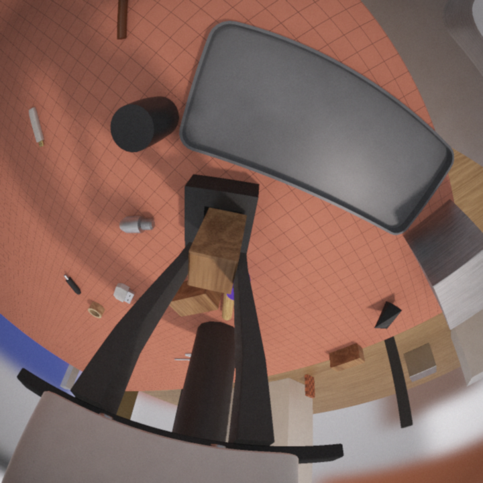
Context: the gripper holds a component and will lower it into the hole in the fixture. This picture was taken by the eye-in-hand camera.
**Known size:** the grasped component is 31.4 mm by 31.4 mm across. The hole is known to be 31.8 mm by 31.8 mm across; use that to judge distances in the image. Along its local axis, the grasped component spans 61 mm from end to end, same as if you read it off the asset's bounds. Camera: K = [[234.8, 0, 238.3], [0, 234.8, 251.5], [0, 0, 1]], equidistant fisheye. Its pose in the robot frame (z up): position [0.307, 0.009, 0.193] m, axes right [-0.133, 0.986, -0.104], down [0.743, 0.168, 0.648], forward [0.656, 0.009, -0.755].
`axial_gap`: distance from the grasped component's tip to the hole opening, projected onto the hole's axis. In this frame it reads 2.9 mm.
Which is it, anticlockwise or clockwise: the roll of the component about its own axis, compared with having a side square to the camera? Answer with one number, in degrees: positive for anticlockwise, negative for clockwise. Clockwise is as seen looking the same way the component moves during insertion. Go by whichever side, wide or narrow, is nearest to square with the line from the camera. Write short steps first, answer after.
Across its tip, its midline runs from (209, 223) to (242, 229)
Square to the camera, that would run from (209, 221) to (241, 231)
So it's rolled about 6° anticlockwise
Answer: 6
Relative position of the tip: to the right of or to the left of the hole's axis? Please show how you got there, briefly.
Tip at (225, 226), hole at (221, 224)
Gap along the axis ≈ 2.9 mm
Pushed straight in, it lands at (226, 224)
Its miss has a component of 4.6 px to the right
Scale that way ≈ 1.15 px/mm
Offset = 4.6 / 1.15 = 4.0 mm
Answer: right
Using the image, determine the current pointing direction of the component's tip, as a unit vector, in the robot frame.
[0.04, 0.02, -1.00]
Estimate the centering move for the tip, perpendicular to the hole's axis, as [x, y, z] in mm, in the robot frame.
[0.9, -4.1, 0.0]
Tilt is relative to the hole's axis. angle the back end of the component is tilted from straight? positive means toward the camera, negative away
+2°
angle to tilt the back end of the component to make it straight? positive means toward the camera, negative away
-2°
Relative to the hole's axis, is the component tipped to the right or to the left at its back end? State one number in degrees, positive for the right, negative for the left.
-1
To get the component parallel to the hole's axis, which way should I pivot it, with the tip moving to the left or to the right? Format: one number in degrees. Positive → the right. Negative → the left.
-1
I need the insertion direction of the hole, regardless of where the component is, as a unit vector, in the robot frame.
[0.00, 0.00, -1.00]
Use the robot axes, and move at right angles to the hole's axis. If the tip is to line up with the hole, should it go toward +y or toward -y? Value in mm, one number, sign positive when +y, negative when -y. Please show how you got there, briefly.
Move to the right ≈ -4.0 mm, along [0.13, 0.99, 0.00]
Move further from the camera ≈ 1.4 mm, along [0.99, -0.13, 0.00]
y: -4.0 × 0.99 + 1.4 × -0.13 = -4.1 mm
Answer: -4.1
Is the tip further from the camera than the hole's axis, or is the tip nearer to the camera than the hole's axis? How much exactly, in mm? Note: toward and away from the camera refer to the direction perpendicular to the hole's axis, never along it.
nearer, 1.4 mm
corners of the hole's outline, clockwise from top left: (204, 206), (242, 212), (237, 241), (202, 236)
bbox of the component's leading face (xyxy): [207, 208, 245, 243]
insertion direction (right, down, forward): [0.10, -0.65, 0.75]
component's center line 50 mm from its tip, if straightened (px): (215, 267)
